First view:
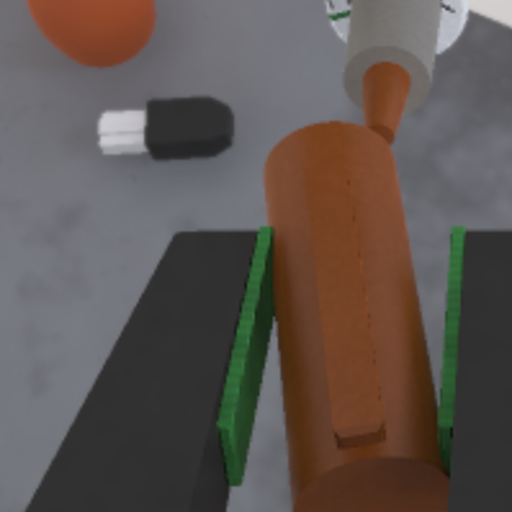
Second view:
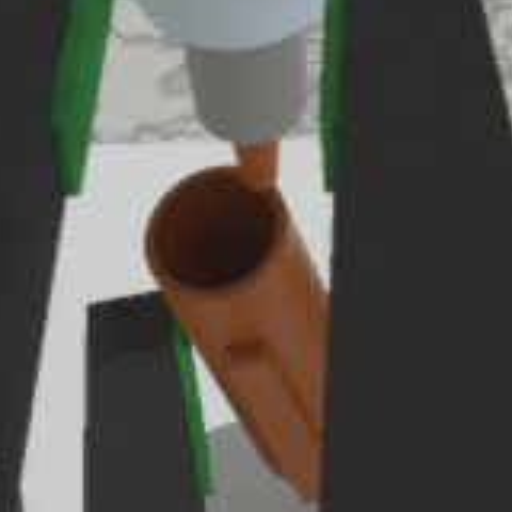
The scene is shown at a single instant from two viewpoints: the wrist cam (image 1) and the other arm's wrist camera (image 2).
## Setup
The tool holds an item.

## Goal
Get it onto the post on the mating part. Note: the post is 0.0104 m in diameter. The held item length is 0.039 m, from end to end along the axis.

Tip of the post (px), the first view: [379, 137]
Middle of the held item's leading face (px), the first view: [329, 168]
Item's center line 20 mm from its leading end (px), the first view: [349, 322]
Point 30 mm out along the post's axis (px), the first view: [351, 346]
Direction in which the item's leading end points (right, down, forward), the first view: [-0.18, -0.64, 0.75]
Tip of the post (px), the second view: [260, 175]
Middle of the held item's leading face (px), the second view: [214, 230]
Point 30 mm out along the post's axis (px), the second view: [283, 377]
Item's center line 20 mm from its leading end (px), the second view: [269, 334]
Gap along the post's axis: 5.7 mm
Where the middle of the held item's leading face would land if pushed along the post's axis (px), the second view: [209, 189]
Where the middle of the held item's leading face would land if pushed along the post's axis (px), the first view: [335, 133]
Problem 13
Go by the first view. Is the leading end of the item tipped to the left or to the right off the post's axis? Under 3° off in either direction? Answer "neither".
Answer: Left
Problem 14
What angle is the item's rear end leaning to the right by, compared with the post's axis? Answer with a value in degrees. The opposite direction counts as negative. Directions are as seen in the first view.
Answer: 11.8
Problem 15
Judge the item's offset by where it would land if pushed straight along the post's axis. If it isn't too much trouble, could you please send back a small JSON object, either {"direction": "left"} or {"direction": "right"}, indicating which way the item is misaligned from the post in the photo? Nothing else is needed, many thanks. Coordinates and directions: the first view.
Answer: {"direction": "left"}
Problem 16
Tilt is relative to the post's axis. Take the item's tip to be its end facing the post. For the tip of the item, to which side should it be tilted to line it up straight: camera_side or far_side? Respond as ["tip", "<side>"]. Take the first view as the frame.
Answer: ["tip", "far_side"]
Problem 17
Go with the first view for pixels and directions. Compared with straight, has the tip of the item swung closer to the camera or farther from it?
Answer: closer
